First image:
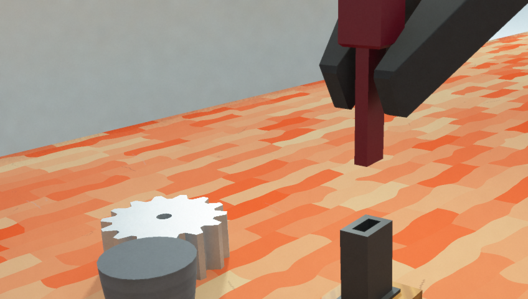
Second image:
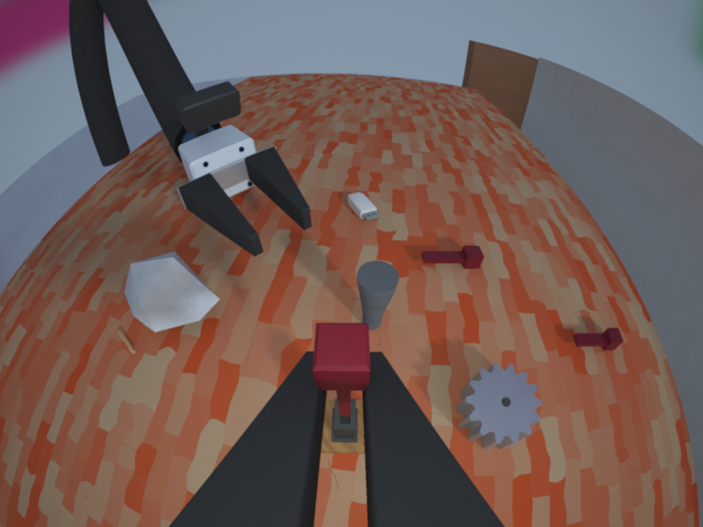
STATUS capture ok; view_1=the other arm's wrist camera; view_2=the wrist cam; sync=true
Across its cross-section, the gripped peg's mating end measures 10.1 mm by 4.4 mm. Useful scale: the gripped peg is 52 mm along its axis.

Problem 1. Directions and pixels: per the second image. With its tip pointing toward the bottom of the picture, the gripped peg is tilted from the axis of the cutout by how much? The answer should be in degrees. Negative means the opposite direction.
0
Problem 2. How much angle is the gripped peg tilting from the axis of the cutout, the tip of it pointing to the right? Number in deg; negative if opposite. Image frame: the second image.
1
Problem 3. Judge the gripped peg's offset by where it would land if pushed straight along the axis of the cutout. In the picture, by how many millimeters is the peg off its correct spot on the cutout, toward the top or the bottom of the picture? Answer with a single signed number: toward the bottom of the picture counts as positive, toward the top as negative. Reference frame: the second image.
+1.6 mm
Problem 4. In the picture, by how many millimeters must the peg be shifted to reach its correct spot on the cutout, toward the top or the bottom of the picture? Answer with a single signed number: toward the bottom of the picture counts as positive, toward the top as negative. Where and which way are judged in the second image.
-1.6 mm
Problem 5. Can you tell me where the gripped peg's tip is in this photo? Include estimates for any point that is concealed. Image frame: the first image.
(368, 161)
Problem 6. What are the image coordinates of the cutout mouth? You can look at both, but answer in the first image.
(366, 225)
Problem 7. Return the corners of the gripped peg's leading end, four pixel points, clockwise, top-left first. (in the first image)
(354, 164), (370, 156), (383, 158), (366, 167)
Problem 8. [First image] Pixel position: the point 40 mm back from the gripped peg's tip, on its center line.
(371, 31)
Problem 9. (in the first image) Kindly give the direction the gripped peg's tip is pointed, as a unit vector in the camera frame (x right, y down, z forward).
[0.03, 0.96, 0.29]
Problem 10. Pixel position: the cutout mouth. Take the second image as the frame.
(345, 413)
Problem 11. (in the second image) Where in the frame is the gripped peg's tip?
(345, 404)
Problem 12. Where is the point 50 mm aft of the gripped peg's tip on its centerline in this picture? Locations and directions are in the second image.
(342, 348)
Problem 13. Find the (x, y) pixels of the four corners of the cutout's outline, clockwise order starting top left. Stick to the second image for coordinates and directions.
(340, 403), (350, 403), (350, 423), (339, 423)
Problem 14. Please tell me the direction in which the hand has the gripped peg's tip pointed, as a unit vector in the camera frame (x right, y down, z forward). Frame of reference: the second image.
[0.00, 0.69, 0.72]
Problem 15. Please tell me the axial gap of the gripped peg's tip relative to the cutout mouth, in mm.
20.7 mm
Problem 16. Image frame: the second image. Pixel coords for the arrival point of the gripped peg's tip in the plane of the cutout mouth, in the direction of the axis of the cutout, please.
(345, 416)
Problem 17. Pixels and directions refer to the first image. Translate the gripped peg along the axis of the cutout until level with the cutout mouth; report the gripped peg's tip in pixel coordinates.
(369, 223)
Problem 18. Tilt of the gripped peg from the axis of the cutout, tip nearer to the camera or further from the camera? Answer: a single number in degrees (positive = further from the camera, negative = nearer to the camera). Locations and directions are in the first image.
1
